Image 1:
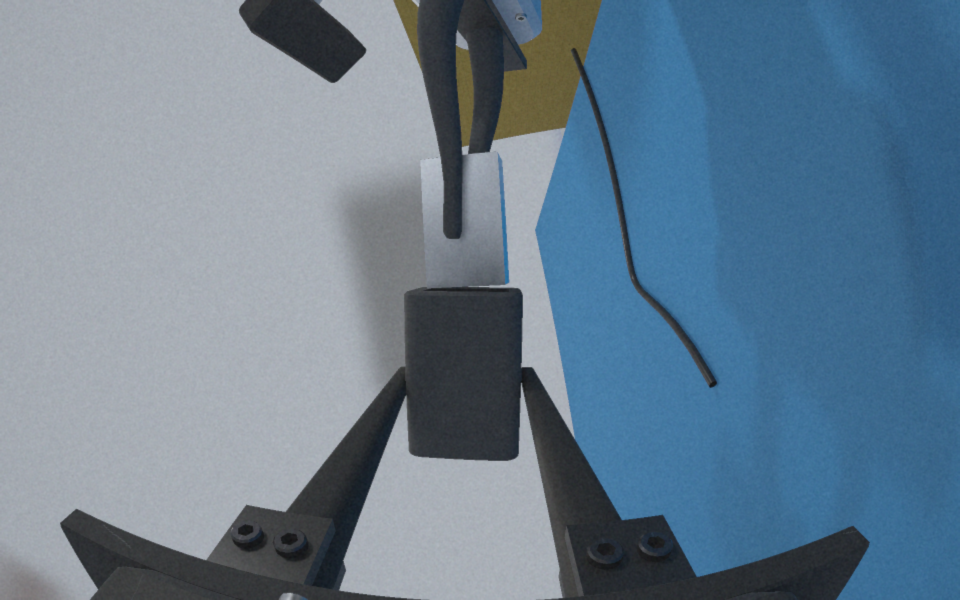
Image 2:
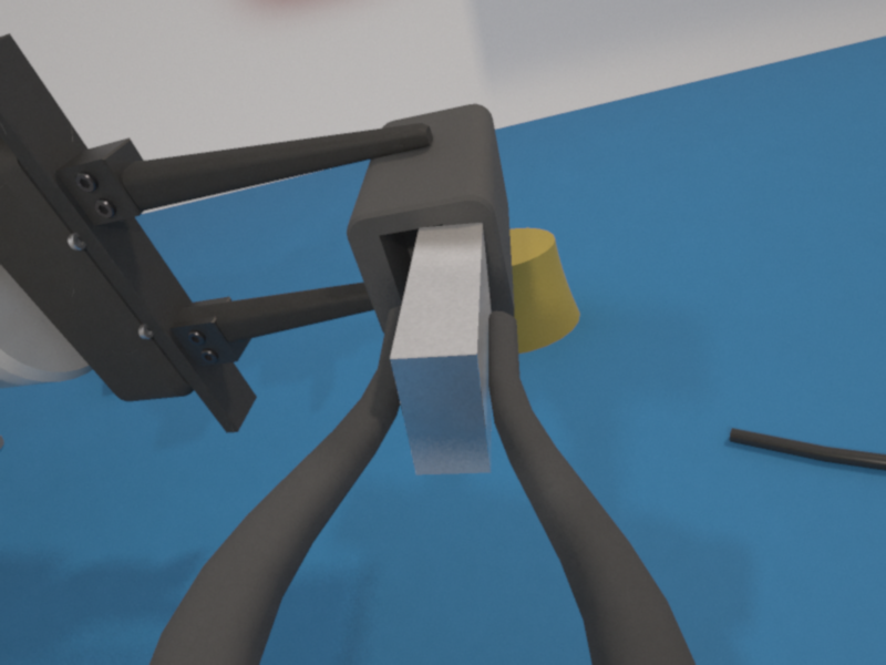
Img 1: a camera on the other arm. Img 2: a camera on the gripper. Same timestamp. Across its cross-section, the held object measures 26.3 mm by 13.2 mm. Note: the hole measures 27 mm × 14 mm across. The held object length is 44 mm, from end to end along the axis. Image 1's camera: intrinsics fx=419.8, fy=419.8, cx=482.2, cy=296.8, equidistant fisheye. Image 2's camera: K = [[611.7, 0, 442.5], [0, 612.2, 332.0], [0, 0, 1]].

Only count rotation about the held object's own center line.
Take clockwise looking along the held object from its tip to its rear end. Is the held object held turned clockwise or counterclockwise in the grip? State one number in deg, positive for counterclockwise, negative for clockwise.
-10

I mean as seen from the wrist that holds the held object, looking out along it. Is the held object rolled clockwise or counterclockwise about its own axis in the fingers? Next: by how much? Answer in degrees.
Counterclockwise, 10 degrees

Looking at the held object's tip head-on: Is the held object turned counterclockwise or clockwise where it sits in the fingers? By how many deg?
Clockwise, 10 degrees

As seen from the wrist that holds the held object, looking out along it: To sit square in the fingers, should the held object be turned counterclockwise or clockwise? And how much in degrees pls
Clockwise, 10 degrees
